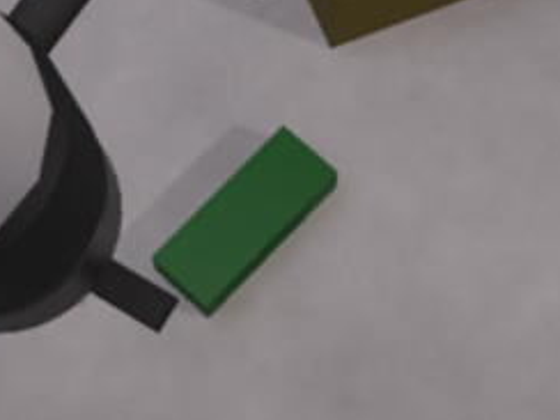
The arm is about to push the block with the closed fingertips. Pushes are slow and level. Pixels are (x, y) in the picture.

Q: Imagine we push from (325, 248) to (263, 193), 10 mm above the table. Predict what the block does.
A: It slides, and turns counterclockwise by about 30° (seen from above).
